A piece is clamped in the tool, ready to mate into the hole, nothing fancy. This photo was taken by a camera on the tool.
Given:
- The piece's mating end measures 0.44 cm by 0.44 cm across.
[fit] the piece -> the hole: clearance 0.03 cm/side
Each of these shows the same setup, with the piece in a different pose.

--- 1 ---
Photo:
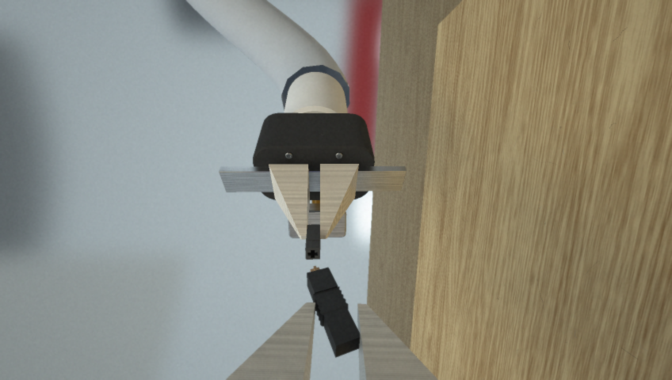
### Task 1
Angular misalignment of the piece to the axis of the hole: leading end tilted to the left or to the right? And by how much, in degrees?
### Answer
left, 18°
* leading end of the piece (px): (314, 269)
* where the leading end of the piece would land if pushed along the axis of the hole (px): (315, 252)
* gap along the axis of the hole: 12.5 mm

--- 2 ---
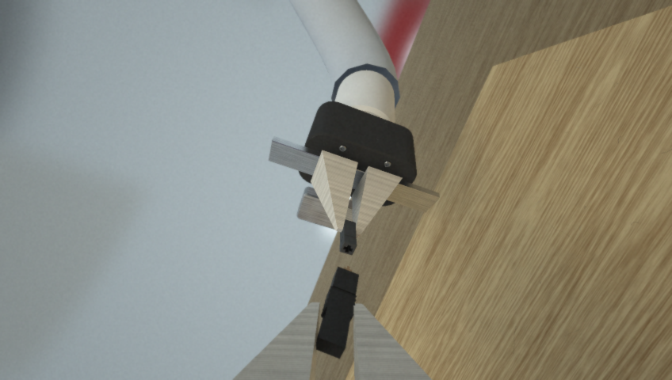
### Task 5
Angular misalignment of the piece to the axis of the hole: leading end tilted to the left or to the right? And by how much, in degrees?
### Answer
right, 9°
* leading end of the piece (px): (347, 269)
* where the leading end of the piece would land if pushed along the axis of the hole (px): (347, 243)
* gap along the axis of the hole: 19.8 mm

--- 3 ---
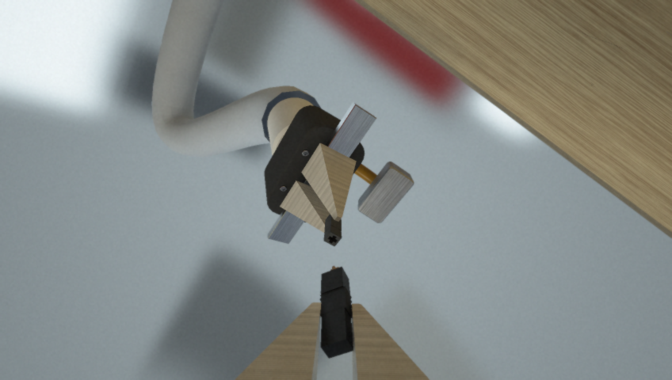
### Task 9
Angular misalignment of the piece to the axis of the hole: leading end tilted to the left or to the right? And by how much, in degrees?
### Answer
left, 2°
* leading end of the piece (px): (335, 268)
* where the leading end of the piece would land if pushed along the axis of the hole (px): (335, 240)
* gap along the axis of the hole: 23.7 mm

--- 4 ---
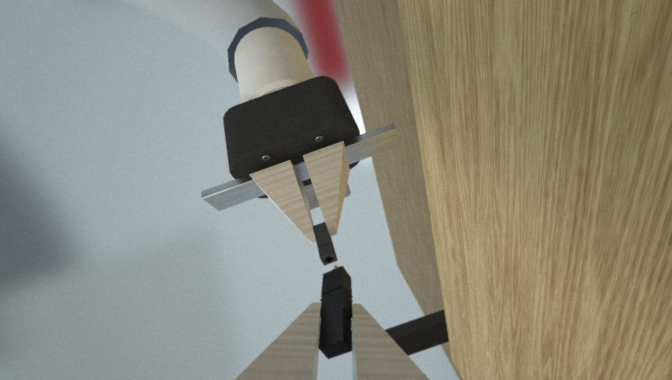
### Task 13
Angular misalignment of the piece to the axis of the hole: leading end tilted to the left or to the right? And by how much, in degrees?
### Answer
right, 12°
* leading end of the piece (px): (337, 268)
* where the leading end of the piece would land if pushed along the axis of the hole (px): (333, 255)
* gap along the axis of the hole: 7.7 mm

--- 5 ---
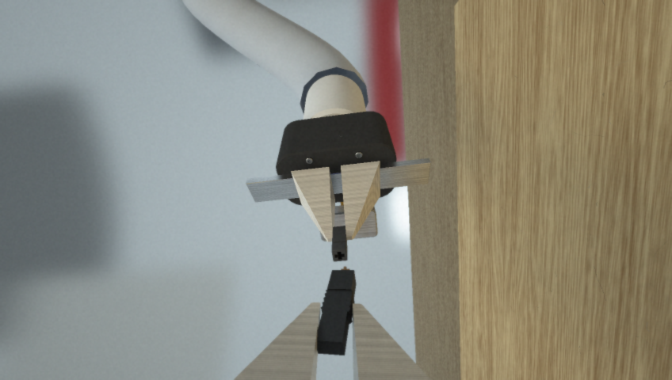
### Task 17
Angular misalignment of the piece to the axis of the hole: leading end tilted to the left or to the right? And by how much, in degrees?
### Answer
right, 9°
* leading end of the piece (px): (345, 269)
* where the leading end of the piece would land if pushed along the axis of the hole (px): (345, 255)
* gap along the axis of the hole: 10.9 mm

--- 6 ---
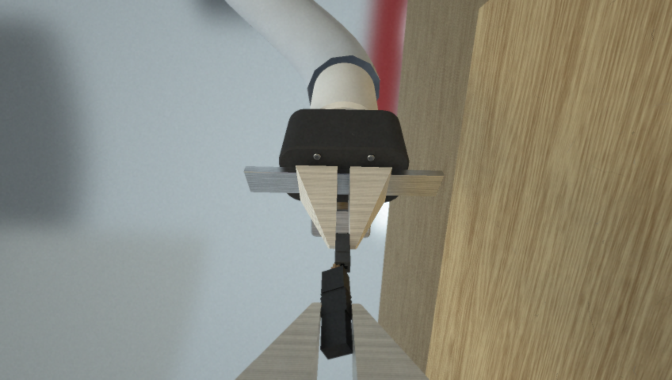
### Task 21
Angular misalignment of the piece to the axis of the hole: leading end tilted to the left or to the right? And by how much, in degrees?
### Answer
left, 2°
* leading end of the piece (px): (335, 266)
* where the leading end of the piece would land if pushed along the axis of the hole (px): (335, 266)
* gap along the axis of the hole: 0.2 mm

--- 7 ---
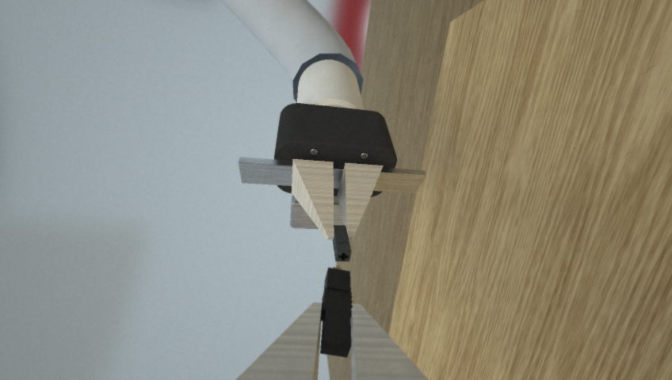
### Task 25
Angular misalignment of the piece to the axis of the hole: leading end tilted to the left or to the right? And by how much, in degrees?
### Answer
right, 7°
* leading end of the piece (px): (337, 268)
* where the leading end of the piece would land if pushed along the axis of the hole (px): (335, 253)
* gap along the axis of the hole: 10.4 mm

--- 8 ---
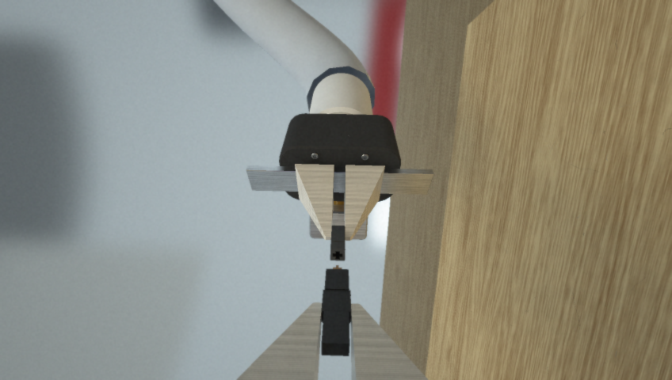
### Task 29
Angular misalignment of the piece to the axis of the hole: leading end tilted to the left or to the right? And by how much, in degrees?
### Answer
0°
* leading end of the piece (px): (337, 268)
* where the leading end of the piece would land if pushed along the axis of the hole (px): (337, 255)
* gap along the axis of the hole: 9.9 mm
